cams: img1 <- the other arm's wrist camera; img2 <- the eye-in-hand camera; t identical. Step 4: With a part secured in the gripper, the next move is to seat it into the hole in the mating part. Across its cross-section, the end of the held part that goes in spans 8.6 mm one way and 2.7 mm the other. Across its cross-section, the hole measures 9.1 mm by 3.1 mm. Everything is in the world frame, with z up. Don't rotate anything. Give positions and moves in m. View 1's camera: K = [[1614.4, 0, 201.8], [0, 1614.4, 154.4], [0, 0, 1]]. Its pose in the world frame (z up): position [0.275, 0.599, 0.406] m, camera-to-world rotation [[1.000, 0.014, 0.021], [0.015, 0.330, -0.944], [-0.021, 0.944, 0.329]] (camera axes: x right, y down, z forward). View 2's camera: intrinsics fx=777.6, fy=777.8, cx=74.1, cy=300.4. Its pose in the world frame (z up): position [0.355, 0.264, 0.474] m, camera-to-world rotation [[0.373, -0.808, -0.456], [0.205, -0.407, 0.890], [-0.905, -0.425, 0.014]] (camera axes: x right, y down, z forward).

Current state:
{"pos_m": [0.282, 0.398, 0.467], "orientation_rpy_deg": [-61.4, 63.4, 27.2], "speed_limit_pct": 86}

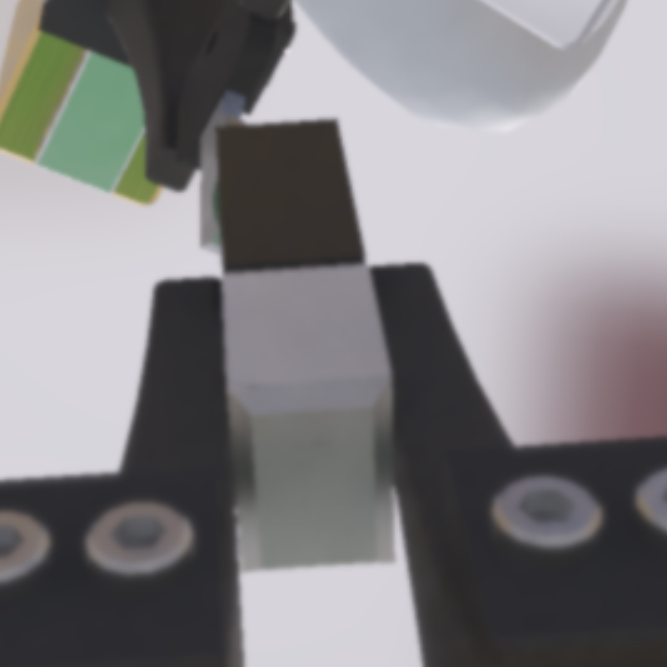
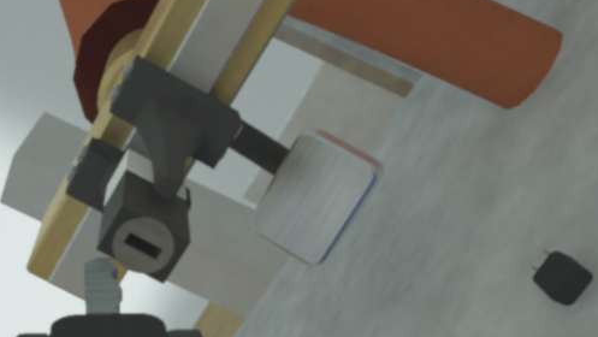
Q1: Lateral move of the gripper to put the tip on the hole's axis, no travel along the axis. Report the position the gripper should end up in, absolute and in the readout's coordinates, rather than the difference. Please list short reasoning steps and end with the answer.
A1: Now at [0.282, 0.398, 0.467]
Move by [0.005, 0.001, -0.008]
x: 0.282 + 0.005 = 0.287
y: 0.398 + 0.001 = 0.399
z: 0.467 - 0.008 = 0.459
Final answer: [0.287, 0.399, 0.459]
